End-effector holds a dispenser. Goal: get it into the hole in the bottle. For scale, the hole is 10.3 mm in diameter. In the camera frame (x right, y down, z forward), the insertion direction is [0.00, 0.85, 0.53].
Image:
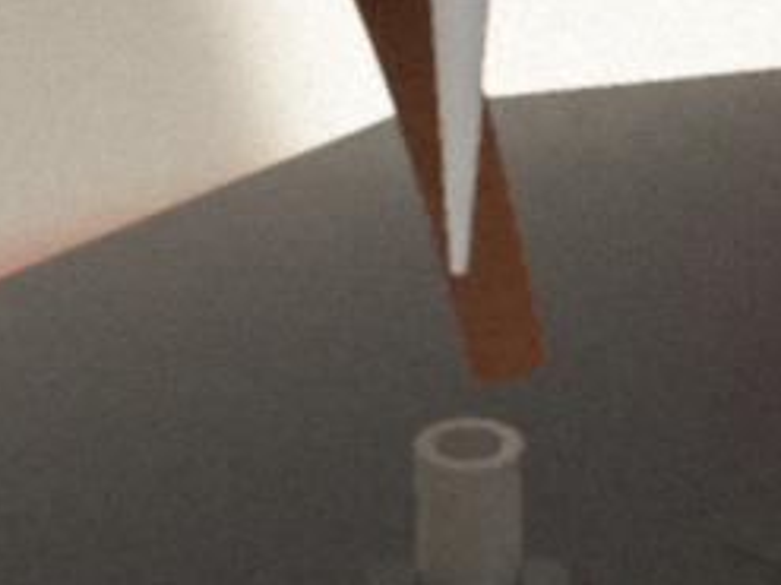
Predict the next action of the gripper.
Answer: Shift the dispenser 1 mm right and 5 mm towards the camera. Then push it straight in.
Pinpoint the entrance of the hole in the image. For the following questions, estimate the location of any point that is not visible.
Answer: (468, 443)
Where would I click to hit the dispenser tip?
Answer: (458, 270)
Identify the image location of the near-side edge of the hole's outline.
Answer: (469, 461)
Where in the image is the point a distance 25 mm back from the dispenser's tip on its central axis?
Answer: (461, 62)
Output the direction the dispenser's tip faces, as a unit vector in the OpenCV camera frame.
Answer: [-0.02, 0.85, 0.52]
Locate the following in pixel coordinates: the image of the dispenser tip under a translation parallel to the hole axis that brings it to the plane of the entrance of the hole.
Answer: (460, 427)
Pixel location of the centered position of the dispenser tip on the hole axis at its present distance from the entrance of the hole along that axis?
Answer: (467, 283)
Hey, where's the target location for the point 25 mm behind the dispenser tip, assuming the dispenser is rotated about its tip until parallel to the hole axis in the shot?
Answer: (455, 63)
